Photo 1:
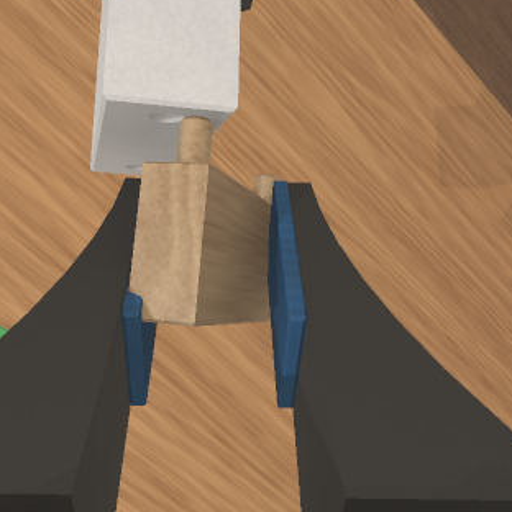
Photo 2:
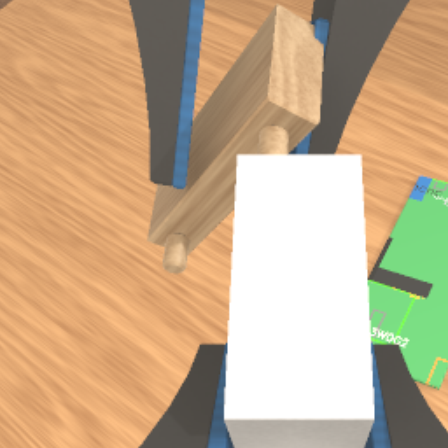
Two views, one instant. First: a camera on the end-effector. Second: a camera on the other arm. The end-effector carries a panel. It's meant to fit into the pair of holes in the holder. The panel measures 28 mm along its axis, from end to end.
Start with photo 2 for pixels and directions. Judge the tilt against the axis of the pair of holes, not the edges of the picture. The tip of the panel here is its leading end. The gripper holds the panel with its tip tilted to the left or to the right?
The tip is tilted to the left.
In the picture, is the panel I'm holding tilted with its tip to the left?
Yes
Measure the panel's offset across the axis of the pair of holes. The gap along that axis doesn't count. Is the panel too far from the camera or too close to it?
Too close to the camera, by 3.4 mm.
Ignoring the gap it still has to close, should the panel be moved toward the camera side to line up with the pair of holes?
No
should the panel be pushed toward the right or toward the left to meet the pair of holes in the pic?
toward the right
